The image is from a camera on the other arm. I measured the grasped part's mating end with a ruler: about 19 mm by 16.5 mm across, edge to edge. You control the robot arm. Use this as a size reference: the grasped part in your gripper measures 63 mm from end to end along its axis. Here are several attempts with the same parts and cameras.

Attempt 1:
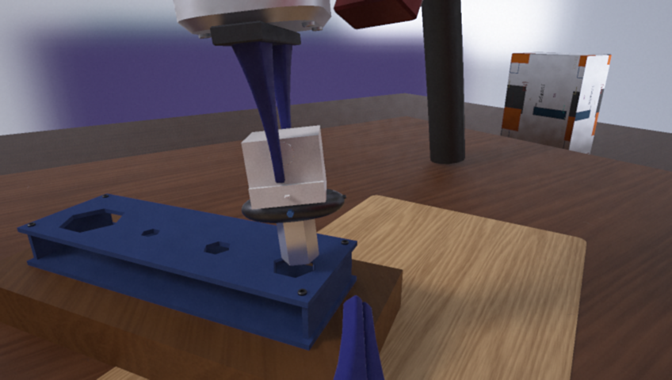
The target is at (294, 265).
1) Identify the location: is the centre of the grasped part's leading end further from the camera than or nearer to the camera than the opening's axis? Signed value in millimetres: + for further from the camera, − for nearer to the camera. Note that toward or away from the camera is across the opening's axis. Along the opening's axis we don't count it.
-1.7
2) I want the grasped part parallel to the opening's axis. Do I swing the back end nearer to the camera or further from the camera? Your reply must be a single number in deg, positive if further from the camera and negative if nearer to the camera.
-3
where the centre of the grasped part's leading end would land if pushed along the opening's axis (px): (300, 266)

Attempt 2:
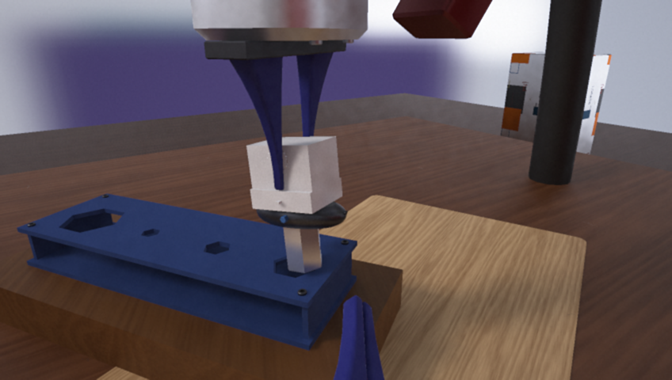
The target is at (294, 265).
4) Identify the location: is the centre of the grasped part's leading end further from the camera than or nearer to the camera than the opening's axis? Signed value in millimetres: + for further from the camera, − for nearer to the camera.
-2.9
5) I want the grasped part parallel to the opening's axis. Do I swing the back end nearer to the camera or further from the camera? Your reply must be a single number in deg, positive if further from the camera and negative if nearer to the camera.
-6
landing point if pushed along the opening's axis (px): (305, 267)

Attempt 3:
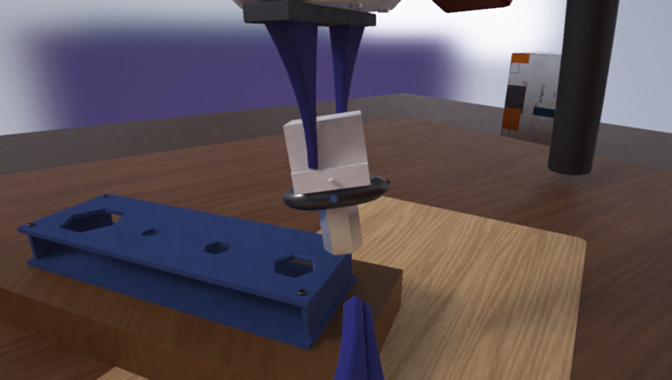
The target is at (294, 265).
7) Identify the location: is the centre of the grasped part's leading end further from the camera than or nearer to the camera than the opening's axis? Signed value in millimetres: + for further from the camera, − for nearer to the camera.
-7.6
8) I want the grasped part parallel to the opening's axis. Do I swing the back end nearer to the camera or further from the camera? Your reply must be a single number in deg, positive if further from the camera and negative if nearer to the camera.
-6
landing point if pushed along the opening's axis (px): (343, 271)

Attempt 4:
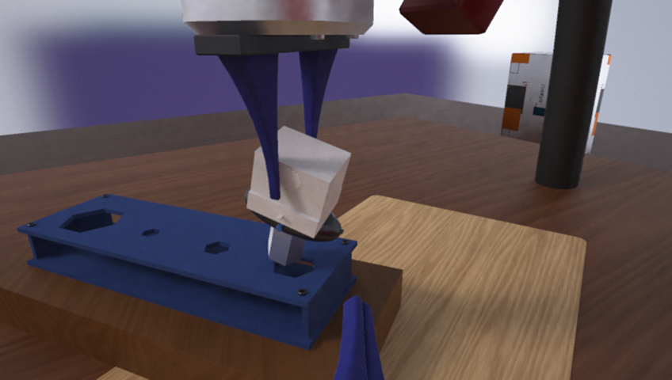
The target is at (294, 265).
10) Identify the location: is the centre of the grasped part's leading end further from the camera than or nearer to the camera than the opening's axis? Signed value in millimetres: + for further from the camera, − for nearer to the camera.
3.8
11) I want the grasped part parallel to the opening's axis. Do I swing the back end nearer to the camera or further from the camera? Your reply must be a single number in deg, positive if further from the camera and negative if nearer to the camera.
20
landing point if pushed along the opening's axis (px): (284, 261)

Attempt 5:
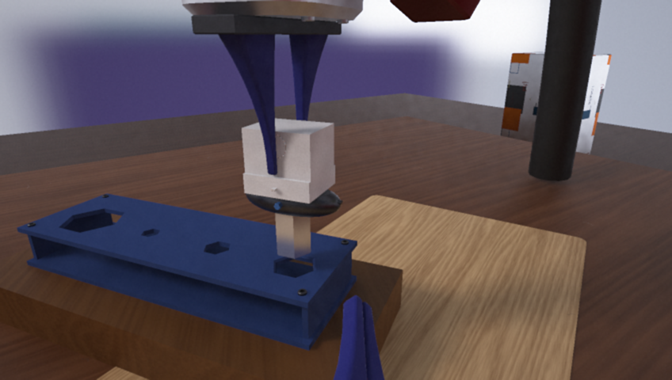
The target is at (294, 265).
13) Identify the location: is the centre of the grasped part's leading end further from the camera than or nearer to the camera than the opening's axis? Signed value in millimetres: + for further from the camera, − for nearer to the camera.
0.0
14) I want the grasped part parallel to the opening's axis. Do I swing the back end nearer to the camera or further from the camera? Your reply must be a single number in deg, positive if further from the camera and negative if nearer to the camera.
0
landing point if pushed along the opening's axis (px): (294, 265)

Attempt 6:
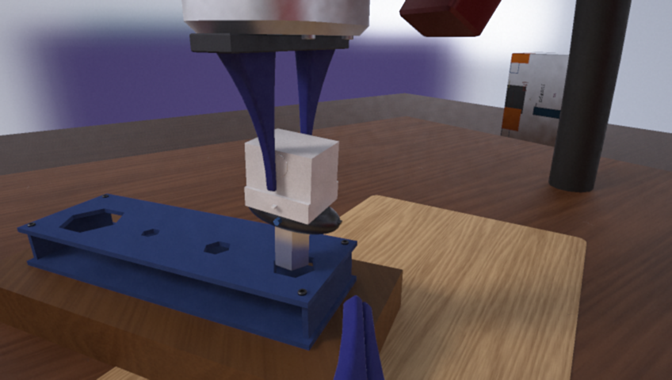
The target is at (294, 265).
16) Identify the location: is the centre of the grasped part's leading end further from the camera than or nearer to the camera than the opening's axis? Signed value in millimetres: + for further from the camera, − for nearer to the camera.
0.5
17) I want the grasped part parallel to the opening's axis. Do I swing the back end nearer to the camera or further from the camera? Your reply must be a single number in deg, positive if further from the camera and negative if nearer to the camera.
6
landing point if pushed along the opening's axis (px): (292, 264)
